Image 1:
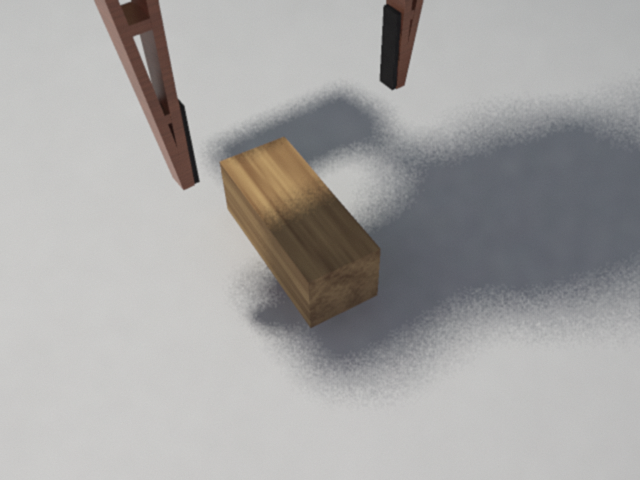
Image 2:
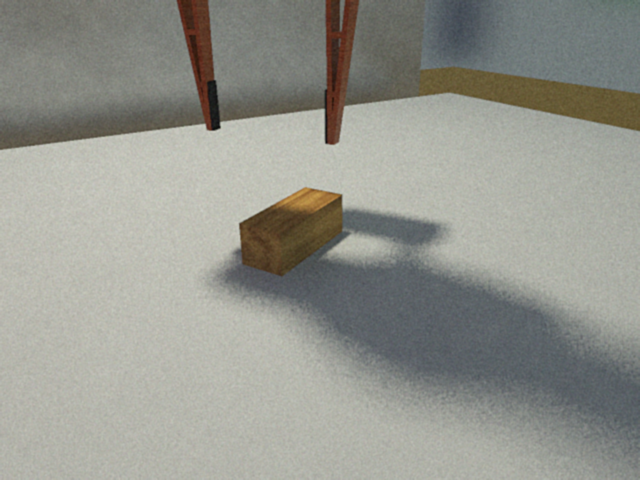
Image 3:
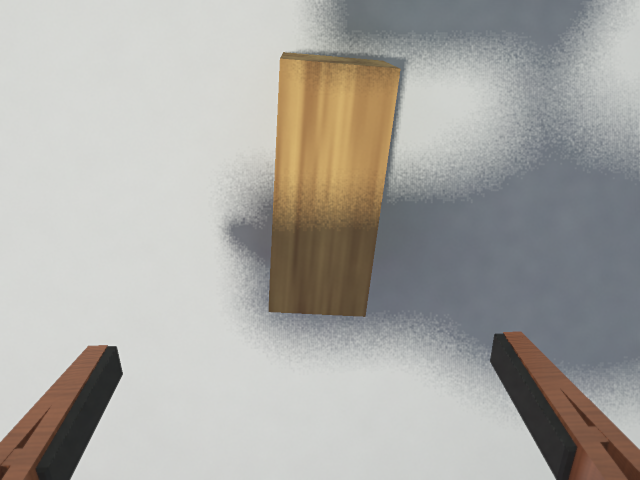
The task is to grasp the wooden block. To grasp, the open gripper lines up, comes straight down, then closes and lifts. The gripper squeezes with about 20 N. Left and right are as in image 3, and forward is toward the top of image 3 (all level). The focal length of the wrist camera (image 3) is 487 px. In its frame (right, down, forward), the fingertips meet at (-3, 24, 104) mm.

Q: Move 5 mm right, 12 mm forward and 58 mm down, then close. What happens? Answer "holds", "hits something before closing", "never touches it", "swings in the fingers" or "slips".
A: holds
